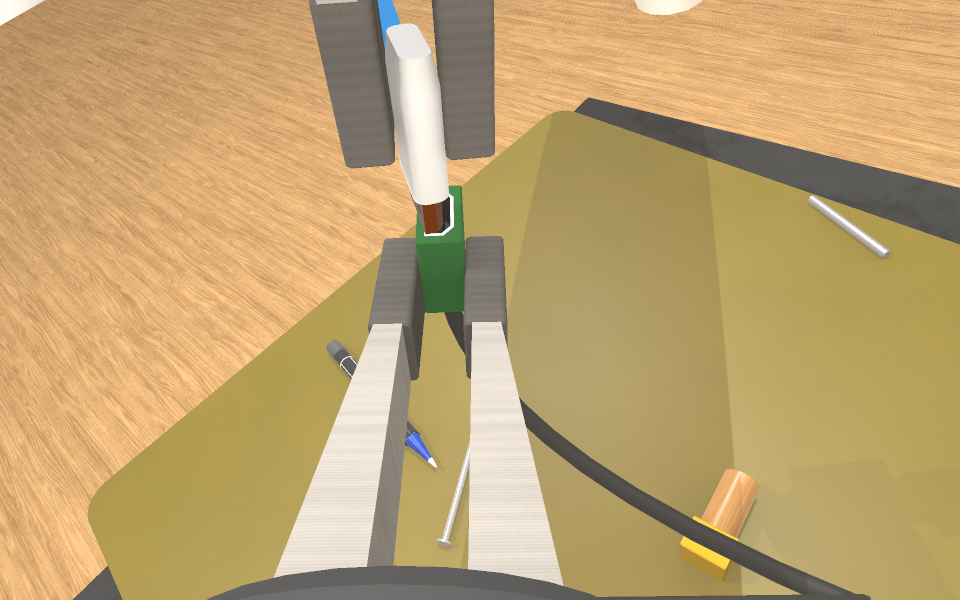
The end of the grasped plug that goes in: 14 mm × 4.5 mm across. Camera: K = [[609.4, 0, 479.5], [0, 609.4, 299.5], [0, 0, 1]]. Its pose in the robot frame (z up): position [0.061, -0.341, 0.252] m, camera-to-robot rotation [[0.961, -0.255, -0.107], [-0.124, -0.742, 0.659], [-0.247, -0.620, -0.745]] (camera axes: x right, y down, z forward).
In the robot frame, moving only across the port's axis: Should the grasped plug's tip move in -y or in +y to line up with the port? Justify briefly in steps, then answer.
Move right ≈ 2.6 mm, along [0.97, -0.01, -0.23]
Move away from the camera ≈ 3.4 mm, along [0.01, 1.00, 0.00]
y: 2.6 × -0.01 + 3.4 × 1.0 = 3.4 mm
Final answer: +y
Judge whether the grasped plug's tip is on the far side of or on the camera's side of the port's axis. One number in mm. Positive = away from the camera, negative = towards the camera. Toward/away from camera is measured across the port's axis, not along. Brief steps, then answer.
Tip at (427, 213), port at (439, 212)
Gap along the axis ≈ 2.9 mm
Pushed straight in, it lands at (429, 223)
Its miss has a component of 9.9 px towards the camera
Scale that way ≈ 2.87 px/mm
Offset = 9.9 / 2.87 = 3.4 mm
Final answer: -3.4
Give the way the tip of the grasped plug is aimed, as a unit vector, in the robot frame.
[-0.23, 0.00, -0.97]
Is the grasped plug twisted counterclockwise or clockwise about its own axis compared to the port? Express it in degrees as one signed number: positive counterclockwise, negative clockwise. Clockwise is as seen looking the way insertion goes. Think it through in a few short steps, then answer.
Across its tip, its midline runs from (418, 215) to (437, 210)
Matched to the port, that would run from (417, 213) to (438, 212)
So it's rolled about 16° counterclockwise
Final answer: +16
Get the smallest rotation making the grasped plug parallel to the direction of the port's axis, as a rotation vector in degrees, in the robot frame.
[0, 0, 0]
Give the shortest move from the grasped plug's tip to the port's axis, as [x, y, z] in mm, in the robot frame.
[2.6, 3.4, -0.6]
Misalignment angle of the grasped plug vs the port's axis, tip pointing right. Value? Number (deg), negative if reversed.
0
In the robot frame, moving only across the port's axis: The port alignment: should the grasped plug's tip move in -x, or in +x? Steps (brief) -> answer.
Move right ≈ 2.6 mm, along [0.97, -0.01, -0.23]
Move away from the camera ≈ 3.4 mm, along [0.01, 1.00, 0.00]
x: 2.6 × 0.97 + 3.4 × 0.01 = 2.6 mm
Final answer: +x
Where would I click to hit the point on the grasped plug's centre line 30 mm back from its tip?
(413, 89)
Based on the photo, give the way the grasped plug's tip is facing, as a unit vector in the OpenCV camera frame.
[0.02, 0.66, 0.75]
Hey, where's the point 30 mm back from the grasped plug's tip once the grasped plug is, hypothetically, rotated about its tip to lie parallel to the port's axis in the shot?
(413, 89)
